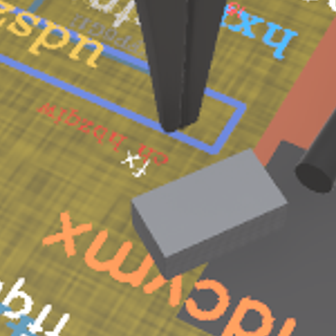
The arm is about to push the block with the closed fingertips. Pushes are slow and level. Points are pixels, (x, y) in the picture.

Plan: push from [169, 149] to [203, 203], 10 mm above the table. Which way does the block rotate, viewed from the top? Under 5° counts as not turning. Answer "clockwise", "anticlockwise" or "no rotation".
no rotation
